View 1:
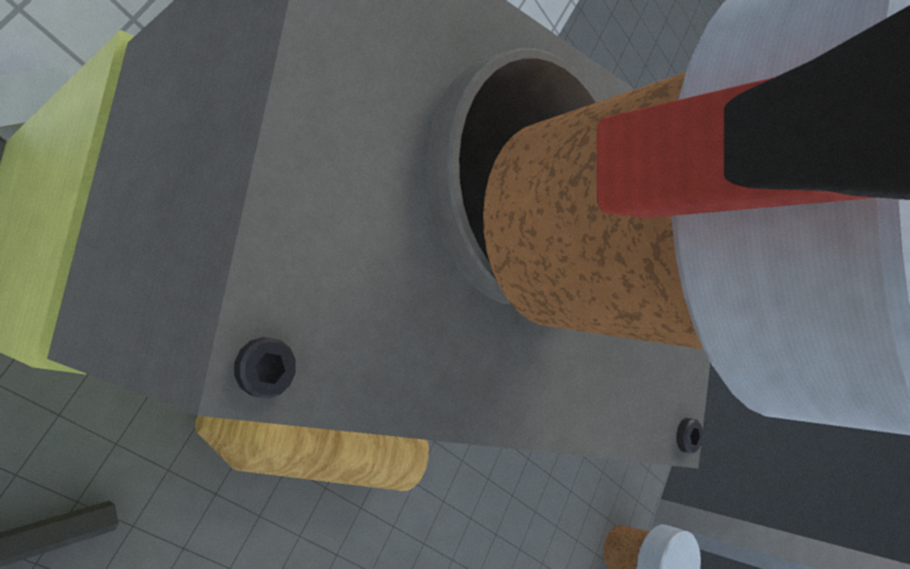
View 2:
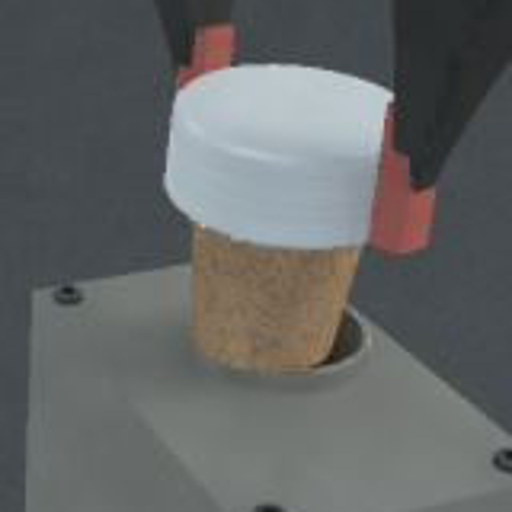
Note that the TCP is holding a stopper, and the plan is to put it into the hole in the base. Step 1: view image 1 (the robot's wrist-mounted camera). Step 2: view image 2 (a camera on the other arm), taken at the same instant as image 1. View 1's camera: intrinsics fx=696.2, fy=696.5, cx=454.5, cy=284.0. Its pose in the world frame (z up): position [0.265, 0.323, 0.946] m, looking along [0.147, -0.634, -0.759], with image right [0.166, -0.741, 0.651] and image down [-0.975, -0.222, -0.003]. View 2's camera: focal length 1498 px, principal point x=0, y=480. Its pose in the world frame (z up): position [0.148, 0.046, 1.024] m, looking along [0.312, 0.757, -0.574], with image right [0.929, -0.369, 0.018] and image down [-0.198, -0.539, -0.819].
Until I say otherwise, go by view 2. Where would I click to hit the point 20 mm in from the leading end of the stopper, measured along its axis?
x=276, y=239

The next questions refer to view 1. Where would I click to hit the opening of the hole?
x=547, y=178

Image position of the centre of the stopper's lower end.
x=555, y=225

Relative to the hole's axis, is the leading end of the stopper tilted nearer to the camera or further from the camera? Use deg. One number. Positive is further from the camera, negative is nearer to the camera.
-2

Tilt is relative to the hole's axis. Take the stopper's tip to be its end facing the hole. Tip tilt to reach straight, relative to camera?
2° away from the camera.

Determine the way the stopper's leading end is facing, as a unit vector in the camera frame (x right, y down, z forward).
[-0.68, 0.01, 0.74]

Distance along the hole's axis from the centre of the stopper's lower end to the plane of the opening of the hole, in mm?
0.6 mm

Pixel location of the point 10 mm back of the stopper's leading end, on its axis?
x=619, y=219

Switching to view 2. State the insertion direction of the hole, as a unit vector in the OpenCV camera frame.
[-0.02, 0.82, 0.57]

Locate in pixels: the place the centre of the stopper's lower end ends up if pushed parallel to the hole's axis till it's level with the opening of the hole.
x=259, y=337

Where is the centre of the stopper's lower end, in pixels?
x=260, y=334

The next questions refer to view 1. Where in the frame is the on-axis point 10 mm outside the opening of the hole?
x=609, y=168

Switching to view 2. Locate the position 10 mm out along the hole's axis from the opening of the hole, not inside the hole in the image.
x=288, y=280

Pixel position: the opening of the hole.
x=281, y=327

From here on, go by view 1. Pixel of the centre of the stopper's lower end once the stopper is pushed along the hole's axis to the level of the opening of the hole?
x=551, y=225

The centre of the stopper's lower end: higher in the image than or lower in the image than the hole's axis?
lower

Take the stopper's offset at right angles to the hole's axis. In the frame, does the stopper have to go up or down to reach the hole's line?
It has to go up in the frame.

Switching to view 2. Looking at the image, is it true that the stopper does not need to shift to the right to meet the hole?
No
